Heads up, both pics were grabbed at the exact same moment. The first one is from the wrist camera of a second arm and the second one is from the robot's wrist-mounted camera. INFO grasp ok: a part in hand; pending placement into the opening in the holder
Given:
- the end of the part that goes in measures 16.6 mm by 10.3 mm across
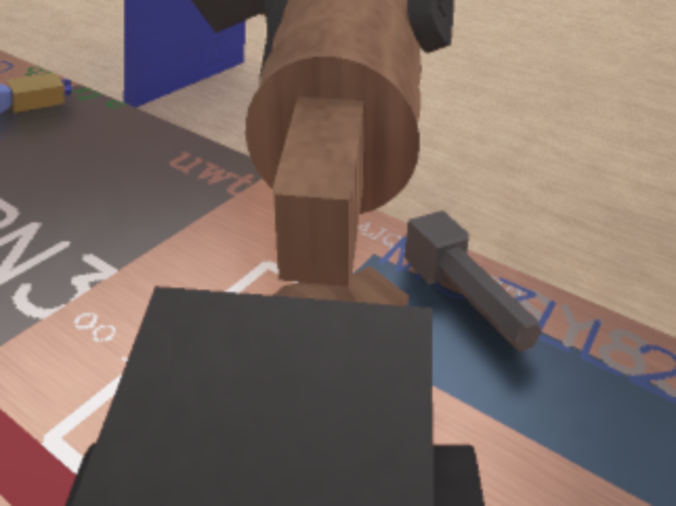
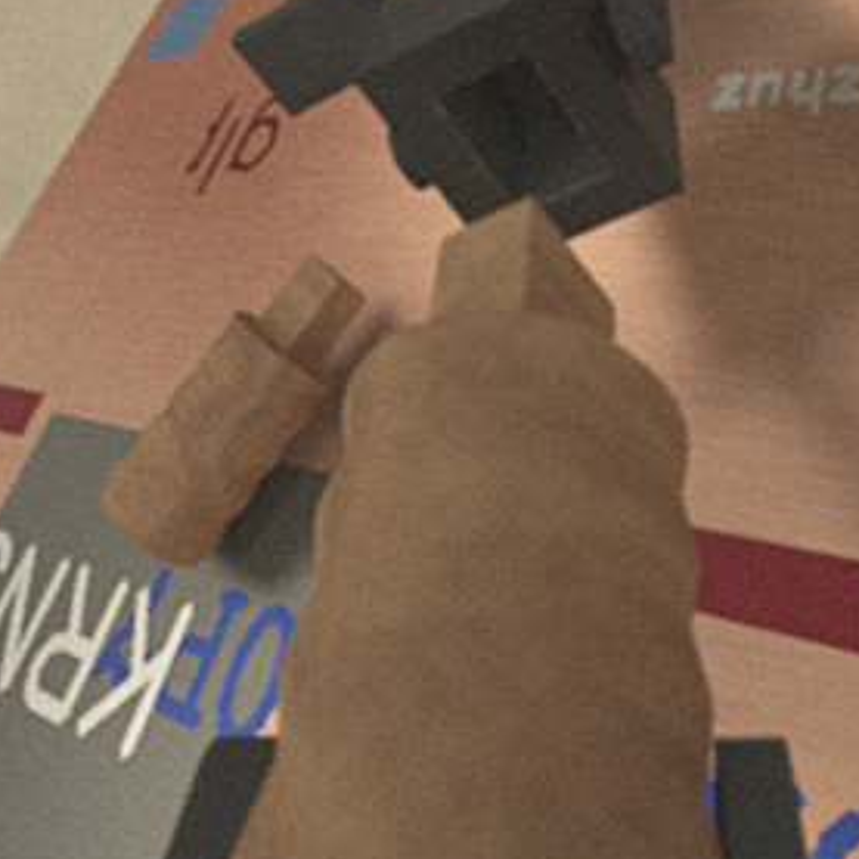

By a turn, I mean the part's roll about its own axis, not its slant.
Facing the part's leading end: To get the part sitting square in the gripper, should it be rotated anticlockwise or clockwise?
anticlockwise
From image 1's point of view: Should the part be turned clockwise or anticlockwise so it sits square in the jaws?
anticlockwise
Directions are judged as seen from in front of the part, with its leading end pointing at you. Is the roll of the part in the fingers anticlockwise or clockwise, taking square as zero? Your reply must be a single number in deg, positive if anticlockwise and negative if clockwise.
-29
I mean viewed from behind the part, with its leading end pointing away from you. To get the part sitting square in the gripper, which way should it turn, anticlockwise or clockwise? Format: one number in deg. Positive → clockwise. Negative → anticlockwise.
29
